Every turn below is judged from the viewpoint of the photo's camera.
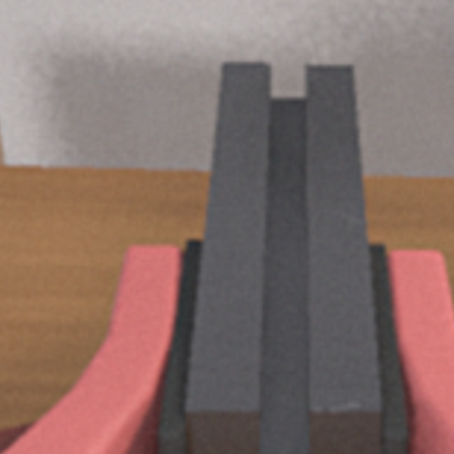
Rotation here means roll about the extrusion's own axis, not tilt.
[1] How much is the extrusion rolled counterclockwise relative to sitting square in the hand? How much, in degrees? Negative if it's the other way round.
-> 0
